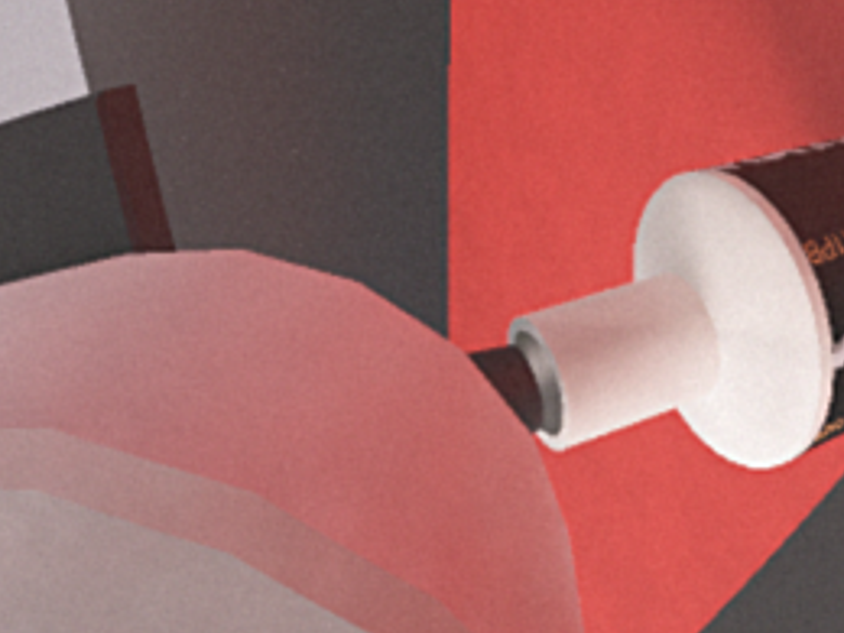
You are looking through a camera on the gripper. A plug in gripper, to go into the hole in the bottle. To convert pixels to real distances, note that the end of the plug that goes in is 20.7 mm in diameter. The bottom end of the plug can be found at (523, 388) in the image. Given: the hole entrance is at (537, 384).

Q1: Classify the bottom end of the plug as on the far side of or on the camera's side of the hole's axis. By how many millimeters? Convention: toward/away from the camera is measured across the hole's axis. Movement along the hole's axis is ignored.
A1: Camera's side, 0.2 mm
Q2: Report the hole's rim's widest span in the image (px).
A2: 112 px
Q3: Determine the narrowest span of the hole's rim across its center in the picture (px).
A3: 38 px
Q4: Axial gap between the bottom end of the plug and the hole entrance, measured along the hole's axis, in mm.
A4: 2.9 mm
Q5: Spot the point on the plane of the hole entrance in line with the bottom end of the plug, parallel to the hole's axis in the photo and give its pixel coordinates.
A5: (537, 383)
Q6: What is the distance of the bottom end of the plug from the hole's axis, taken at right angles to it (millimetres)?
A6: 0.2 mm
